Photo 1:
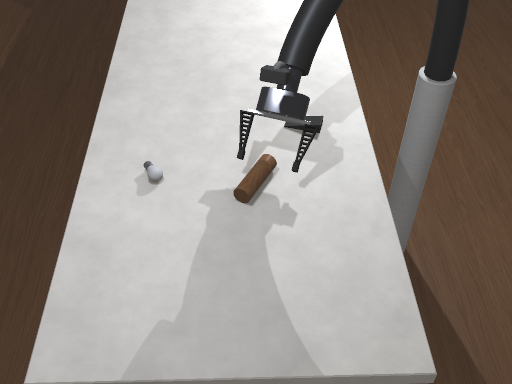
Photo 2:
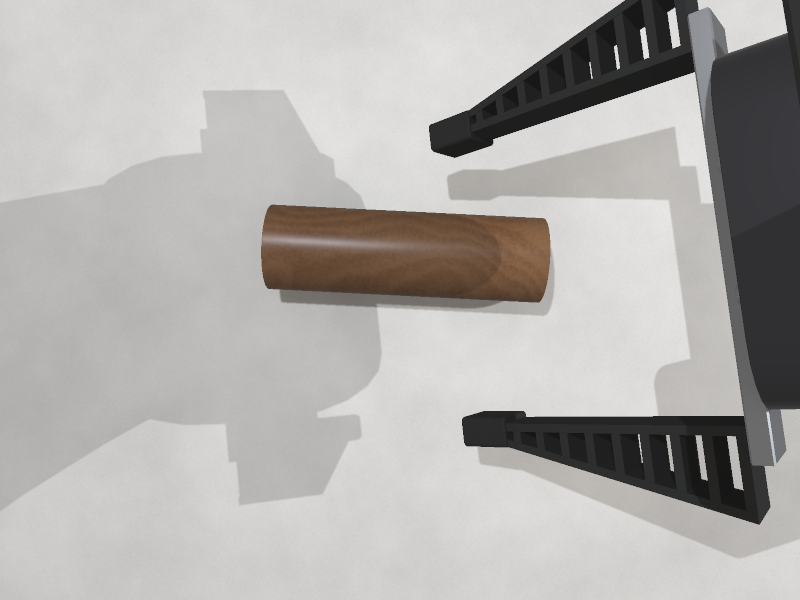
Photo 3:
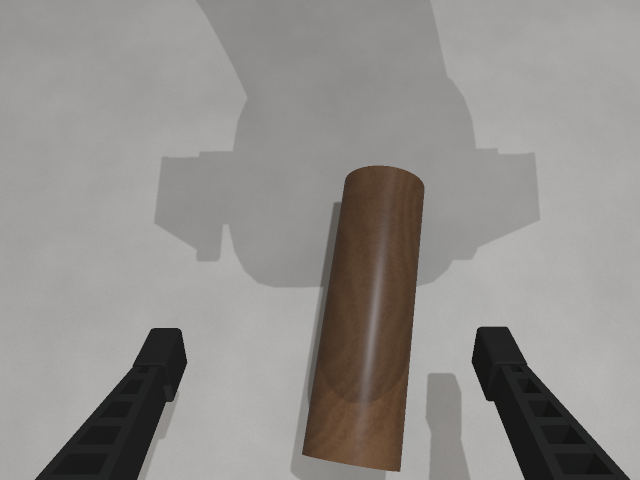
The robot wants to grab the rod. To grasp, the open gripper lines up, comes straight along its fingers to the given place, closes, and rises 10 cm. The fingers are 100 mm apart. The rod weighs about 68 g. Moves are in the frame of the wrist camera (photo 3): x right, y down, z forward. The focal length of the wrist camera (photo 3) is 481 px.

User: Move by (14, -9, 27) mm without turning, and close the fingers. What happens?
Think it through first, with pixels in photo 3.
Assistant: Open fingertips: (238, 309) and (486, 308)
Their height above the table: 19 mm
Way in: clear.
The fingers overlap it by 34 mm from their tips.
Width at the pads: 37 mm
Once gripped, the pads press on it about 10° from head-on.
Weight: about 68 g
Center of mass: (369, 309)
The pads can hold that.
Answer: It's held firmly, and lifts cleanly.

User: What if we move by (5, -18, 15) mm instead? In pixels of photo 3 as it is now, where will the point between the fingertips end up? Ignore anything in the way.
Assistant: (341, 289)

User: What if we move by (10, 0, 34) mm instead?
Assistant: (351, 327)

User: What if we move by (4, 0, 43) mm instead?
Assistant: (335, 324)

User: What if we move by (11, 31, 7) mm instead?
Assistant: (359, 427)

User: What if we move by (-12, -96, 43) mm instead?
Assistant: (299, 104)

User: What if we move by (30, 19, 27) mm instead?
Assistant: (403, 376)
